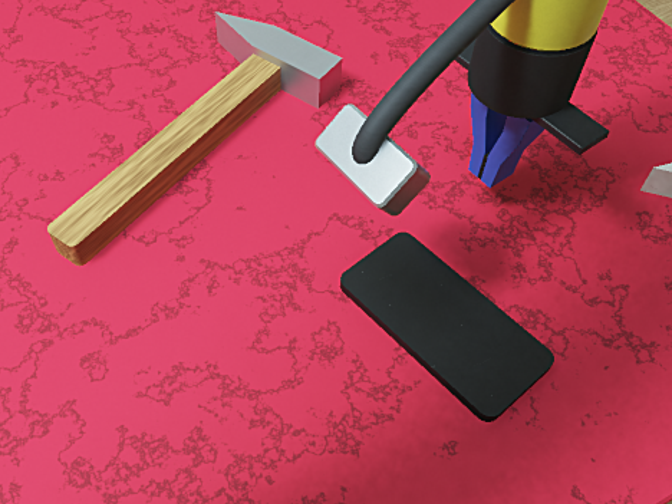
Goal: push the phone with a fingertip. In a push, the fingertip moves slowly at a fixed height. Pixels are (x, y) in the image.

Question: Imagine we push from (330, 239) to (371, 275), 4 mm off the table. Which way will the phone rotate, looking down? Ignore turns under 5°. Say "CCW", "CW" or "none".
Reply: none
